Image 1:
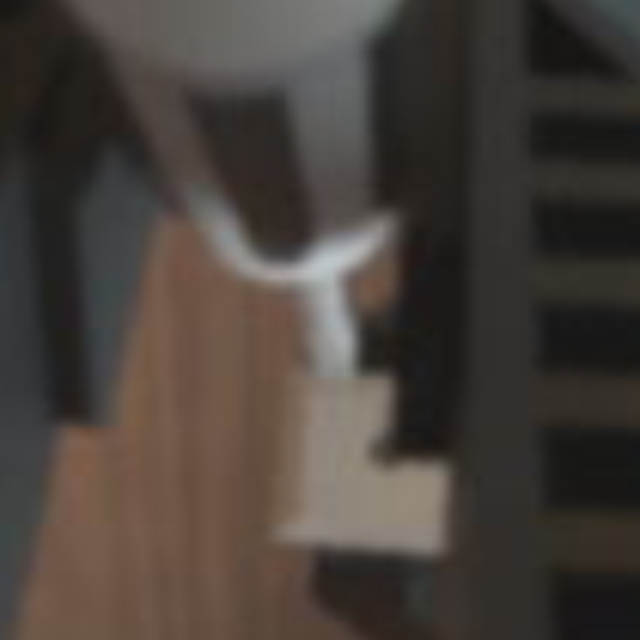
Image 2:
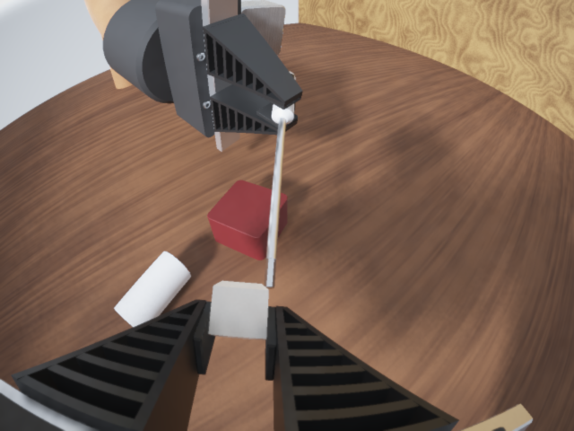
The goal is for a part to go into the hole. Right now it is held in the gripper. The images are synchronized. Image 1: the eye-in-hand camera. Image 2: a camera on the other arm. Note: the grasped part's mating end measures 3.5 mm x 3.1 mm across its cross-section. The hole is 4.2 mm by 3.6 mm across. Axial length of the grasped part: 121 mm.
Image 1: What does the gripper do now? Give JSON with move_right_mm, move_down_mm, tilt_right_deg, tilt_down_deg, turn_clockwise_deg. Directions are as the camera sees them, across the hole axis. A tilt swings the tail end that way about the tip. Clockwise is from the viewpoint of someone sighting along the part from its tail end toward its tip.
{"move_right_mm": 4.7, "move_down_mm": 7.2, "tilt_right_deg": 1, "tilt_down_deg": 1, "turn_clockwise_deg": 0}
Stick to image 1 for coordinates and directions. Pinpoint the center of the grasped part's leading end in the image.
(336, 366)
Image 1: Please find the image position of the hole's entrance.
(387, 449)
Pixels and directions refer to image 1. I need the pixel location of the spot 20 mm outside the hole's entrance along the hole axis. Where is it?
(391, 437)
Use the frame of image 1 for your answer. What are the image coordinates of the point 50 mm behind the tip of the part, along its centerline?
(313, 279)
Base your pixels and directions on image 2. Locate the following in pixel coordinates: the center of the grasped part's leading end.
(269, 288)
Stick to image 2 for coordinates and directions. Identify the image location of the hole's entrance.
(246, 286)
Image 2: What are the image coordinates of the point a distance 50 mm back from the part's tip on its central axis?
(278, 167)
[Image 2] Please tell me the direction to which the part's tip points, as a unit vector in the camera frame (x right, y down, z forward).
[-0.05, 0.87, -0.48]
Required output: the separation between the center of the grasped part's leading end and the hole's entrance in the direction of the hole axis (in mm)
1 mm
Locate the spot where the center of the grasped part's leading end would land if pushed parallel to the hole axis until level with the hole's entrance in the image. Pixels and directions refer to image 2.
(268, 291)
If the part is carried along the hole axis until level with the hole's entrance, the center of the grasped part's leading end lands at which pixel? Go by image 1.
(336, 367)
